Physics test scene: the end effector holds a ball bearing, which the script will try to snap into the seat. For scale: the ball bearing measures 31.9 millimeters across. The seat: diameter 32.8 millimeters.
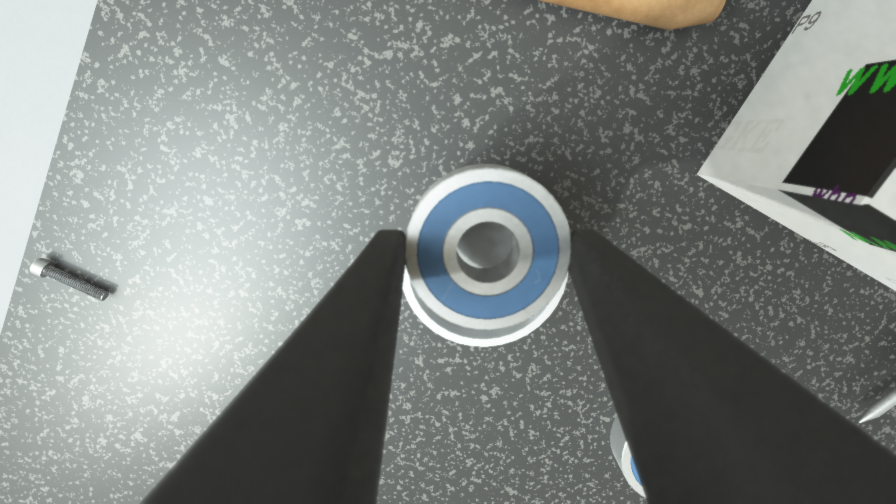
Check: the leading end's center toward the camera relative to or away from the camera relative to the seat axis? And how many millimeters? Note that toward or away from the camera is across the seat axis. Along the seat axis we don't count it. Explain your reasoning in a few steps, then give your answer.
Leading end at (483, 240), seat at (484, 268)
Gap along the axis ≈ 0.3 mm
Pushed straight in, it lands at (483, 240)
Its miss has a component of 27.8 px toward the camera
Scale that way ≈ 4.54 px/mm
Offset = 27.8 / 4.54 = 6.1 mm
Answer: toward, 6.1 mm
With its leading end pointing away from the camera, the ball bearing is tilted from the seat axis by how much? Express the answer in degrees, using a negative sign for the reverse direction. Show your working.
If it were straight, the ball bearing would be seen about 14° from end-on
It's seen about 14° from end-on
Its back end leans 14 - 14 = 0°
Answer: 0
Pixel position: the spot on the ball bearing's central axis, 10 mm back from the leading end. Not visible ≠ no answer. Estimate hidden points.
(487, 252)
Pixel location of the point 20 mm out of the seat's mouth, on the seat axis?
(492, 301)
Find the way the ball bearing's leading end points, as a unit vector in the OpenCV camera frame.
[0.00, -0.25, 0.97]
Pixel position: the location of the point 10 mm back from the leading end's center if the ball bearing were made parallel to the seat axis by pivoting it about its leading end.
(487, 252)
